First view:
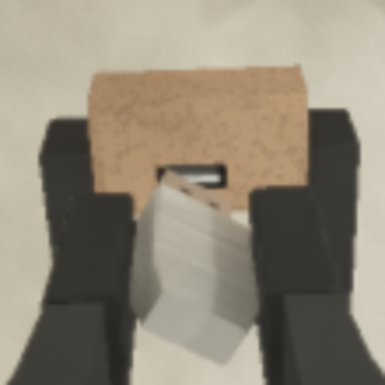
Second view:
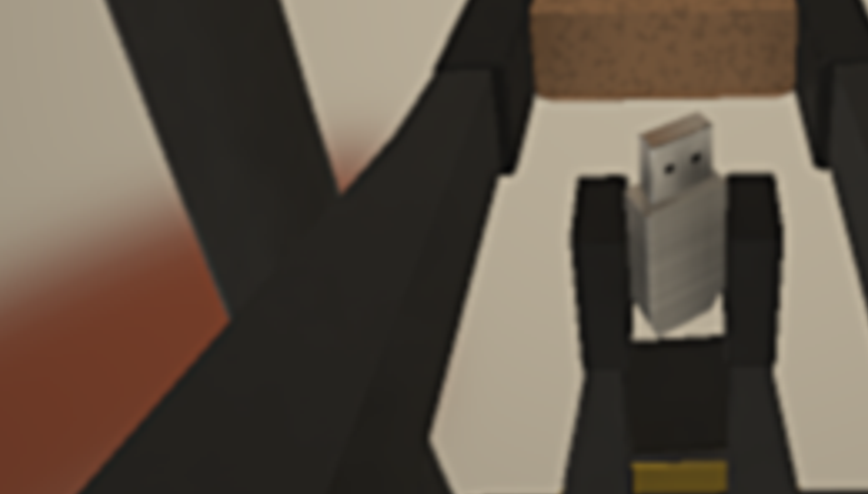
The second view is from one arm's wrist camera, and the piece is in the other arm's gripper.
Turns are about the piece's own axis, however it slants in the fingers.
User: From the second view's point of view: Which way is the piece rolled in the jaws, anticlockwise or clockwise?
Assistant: Anticlockwise
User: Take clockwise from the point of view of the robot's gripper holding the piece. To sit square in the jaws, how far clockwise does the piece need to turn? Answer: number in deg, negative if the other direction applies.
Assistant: -31
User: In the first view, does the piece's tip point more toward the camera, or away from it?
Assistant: Away
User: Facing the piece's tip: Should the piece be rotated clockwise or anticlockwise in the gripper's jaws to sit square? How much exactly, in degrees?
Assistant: Clockwise, 31 degrees
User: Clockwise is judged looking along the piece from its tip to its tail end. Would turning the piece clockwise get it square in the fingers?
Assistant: Yes
